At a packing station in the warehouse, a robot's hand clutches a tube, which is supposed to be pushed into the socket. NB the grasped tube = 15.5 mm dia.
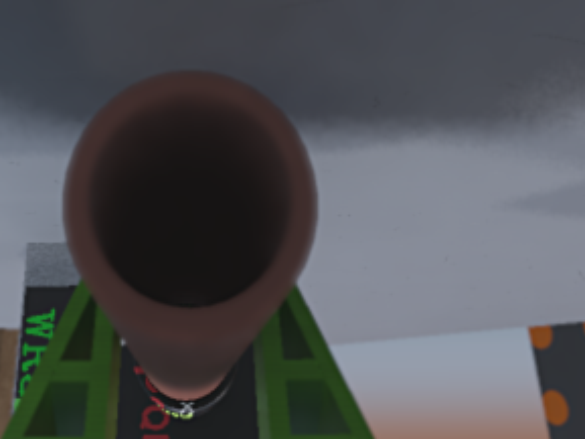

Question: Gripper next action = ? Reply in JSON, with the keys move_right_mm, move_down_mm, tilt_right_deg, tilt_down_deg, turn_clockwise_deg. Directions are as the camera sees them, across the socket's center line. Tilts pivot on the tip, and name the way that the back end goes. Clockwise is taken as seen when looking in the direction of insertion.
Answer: {"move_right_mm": 0.0, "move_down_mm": 0.0, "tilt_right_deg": 0, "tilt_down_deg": 0, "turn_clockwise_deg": 0}
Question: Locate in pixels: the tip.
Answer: [186, 344]
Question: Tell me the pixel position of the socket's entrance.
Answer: [186, 347]
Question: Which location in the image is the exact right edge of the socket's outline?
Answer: [232, 347]
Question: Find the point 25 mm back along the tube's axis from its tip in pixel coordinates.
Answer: [186, 330]
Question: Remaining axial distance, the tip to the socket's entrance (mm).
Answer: Hard to tell when looking along the axis: roughly 0 to 11 mm. A look from the side would settle it.
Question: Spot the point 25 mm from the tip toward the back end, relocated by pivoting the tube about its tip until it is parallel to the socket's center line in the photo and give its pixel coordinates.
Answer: [185, 329]
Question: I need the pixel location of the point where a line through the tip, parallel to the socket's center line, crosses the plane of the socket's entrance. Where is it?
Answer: [186, 347]
